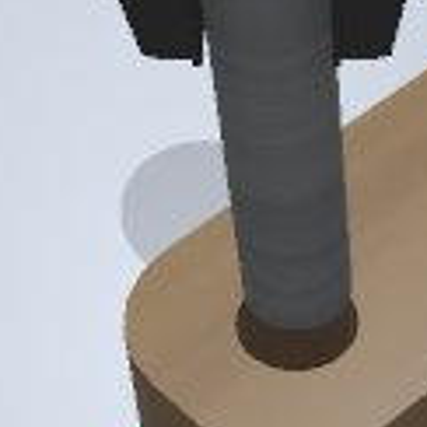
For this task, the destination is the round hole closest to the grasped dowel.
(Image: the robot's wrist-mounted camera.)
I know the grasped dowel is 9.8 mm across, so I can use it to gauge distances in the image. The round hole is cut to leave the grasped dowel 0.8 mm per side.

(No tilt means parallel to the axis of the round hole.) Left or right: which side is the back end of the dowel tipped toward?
Left
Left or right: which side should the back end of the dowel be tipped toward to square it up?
Right
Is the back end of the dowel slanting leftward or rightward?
It slants leftward.
